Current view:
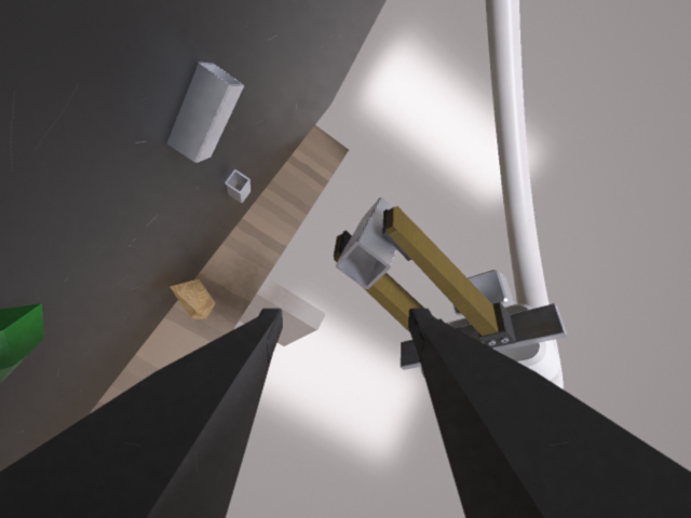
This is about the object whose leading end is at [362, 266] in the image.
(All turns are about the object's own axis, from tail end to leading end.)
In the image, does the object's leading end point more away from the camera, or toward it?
toward
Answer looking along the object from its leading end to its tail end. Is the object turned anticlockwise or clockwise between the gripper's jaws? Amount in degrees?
20° anticlockwise
